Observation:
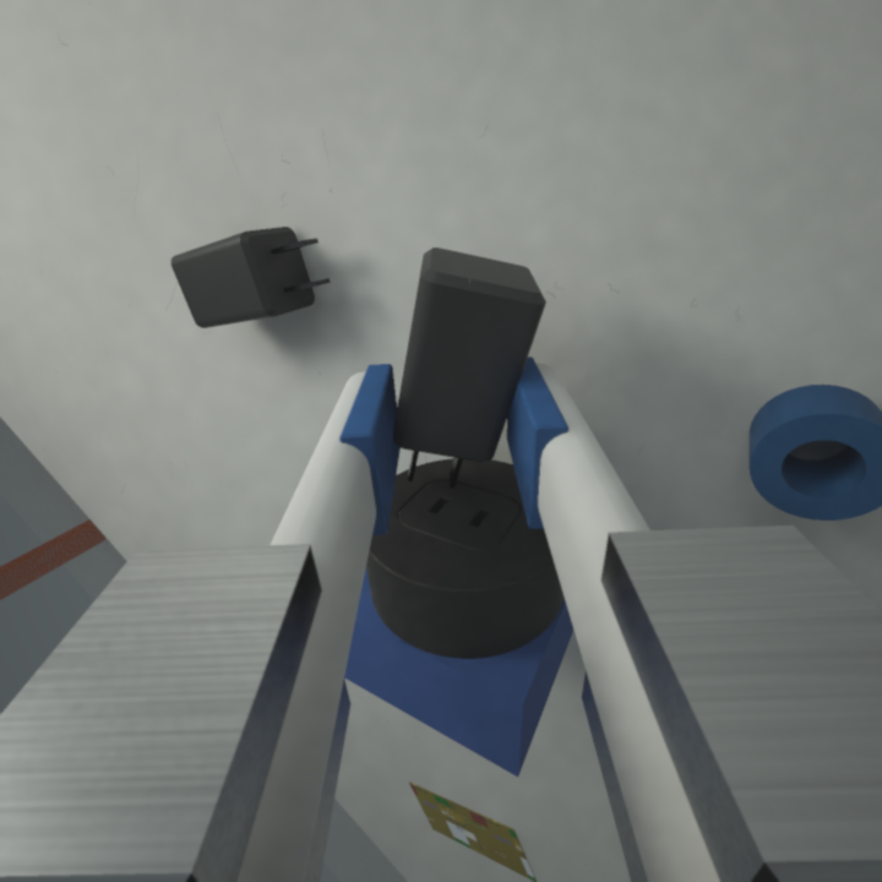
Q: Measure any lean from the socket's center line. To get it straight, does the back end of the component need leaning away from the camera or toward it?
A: Away from the camera

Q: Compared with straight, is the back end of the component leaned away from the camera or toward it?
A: Toward the camera

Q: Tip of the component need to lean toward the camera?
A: Yes

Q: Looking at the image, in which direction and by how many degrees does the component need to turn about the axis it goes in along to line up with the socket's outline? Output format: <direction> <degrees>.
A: clockwise 29.7

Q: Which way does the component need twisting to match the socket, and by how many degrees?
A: Clockwise, 29.7°

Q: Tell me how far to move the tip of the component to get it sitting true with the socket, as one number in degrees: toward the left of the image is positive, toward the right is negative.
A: -13.9°

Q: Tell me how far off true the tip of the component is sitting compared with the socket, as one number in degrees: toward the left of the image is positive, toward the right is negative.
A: 13.9°

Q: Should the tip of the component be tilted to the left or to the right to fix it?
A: The tip should be tilted to the right.

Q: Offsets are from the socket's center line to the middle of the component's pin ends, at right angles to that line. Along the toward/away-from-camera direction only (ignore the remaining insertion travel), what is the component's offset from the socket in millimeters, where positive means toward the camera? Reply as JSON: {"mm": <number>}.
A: {"mm": -14}

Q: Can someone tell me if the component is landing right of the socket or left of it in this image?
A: It's landing left of it.

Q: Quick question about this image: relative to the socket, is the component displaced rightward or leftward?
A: It's displaced leftward.

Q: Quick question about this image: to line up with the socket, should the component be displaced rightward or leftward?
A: It should be displaced rightward.
